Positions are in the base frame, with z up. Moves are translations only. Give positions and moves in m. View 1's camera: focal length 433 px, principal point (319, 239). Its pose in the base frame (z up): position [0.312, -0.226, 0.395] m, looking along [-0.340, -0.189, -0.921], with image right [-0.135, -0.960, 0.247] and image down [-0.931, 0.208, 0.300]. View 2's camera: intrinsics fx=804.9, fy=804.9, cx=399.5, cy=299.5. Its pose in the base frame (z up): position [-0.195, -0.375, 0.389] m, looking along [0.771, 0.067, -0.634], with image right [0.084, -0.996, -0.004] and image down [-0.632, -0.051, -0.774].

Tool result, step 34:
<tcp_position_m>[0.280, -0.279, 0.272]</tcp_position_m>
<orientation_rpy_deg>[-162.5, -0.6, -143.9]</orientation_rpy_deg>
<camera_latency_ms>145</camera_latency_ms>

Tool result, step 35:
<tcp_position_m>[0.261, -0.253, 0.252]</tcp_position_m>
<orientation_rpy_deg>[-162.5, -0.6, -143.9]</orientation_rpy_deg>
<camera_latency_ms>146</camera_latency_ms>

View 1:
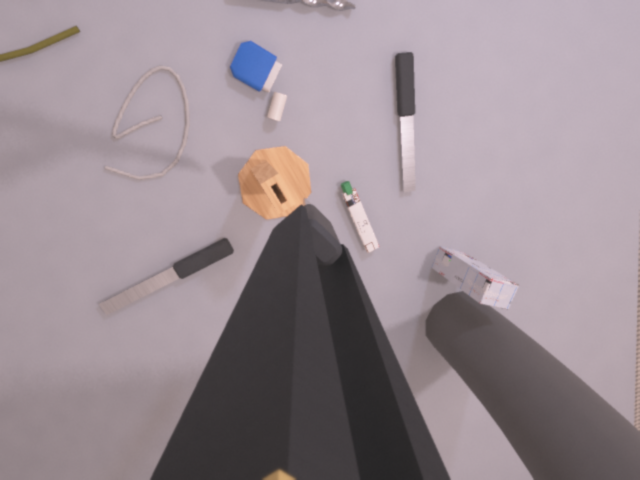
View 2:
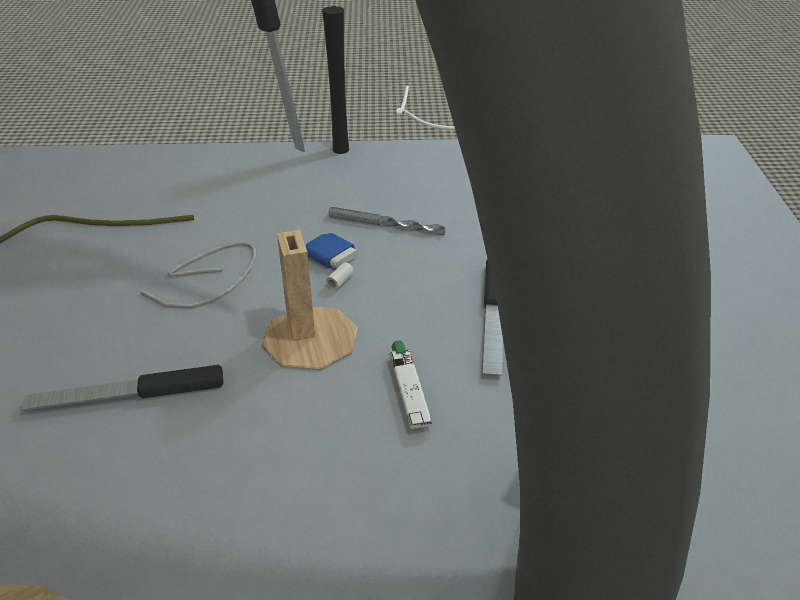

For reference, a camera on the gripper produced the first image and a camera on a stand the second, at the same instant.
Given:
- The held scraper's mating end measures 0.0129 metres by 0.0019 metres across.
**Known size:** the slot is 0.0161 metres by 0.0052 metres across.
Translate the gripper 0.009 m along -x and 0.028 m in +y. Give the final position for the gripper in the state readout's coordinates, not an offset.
[0.252, -0.225, 0.252]
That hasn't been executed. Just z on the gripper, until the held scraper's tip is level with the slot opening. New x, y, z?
[0.261, -0.253, 0.185]
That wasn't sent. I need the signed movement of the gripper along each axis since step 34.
[-0.019, 0.026, -0.020]
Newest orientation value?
[-162.5, -0.6, -143.9]
